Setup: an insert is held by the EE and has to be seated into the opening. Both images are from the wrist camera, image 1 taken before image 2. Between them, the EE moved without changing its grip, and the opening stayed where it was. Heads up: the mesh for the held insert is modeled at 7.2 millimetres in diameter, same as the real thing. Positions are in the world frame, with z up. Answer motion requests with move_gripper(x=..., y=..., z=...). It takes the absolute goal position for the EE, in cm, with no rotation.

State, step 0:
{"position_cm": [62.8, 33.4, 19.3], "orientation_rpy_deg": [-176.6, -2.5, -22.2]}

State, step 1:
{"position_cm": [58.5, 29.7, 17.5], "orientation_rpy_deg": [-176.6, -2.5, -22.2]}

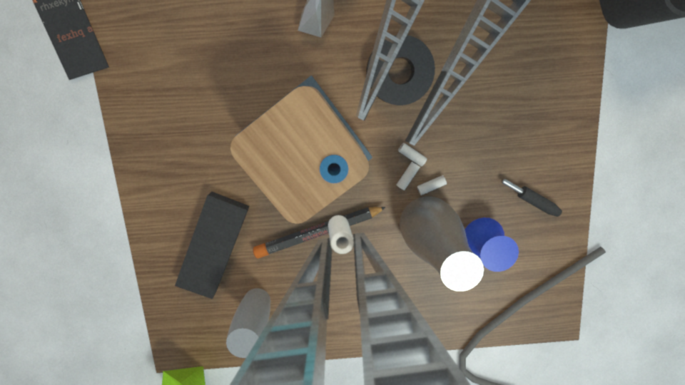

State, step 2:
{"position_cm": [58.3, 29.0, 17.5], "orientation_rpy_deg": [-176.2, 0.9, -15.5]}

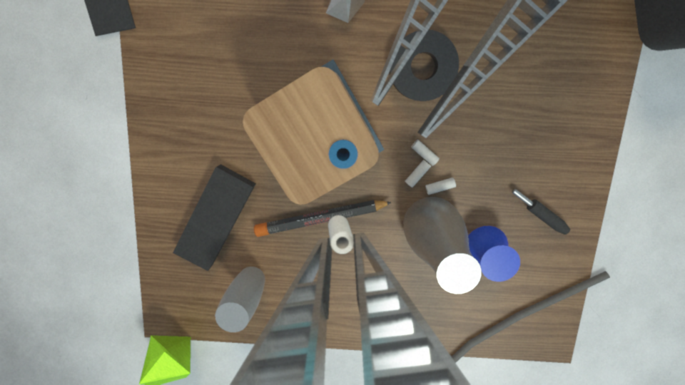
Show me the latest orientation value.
[-176.2, 0.9, -15.5]
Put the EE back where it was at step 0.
move_gripper(x=62.8, y=33.4, z=19.3)
